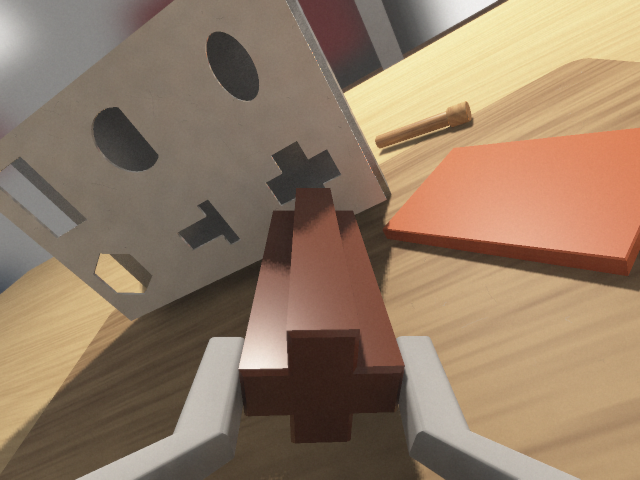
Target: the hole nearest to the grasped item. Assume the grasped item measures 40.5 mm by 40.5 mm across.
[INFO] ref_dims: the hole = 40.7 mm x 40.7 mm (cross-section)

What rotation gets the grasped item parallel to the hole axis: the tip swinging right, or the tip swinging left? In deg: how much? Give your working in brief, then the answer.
Tip at (313,224)
50 mm back along its center line: (315,277)
If it were straight, that would be at (309,288)
The difference has a component of 5.4 px right
At about 2.53 px/mm, that's 5.4 / 2.53 = 2.1 mm
Its tail end leans asin(2.1 / 50) = 2° that way, so its tip points left
Answer: 2° right

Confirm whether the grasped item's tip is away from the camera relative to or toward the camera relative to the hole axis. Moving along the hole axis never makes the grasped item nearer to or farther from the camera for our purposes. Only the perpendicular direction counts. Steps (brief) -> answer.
Tip at (313,224), hole at (302,179)
Gap along the axis ≈ 28.6 mm
Pushed straight in, it lands at (314,200)
Its miss has a component of 19.7 px away from the camera
Scale that way ≈ 1.58 px/mm
Offset = 19.7 / 1.58 = 12.5 mm
Answer: away

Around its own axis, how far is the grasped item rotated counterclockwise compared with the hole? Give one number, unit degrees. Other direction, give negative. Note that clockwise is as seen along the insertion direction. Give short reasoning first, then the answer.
Across its tip, its midline runs from (276,224) to (349,224)
Matched to the hole, that would run from (282,241) to (345,207)
So it's rolled about 30° clockwise
Answer: -30

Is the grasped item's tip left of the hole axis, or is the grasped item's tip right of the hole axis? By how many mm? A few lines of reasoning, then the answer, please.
Tip at (313,224), hole at (302,179)
Gap along the axis ≈ 28.6 mm
Pushed straight in, it lands at (314,200)
Its miss has a component of 13.7 px right
Scale that way ≈ 1.72 px/mm
Offset = 13.7 / 1.72 = 8.0 mm
Answer: 8.0 mm right

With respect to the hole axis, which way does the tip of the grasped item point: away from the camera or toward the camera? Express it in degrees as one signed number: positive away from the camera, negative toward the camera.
6

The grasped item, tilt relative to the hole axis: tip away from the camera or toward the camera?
away

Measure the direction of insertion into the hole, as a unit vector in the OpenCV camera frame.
[0.01, -0.54, 0.84]
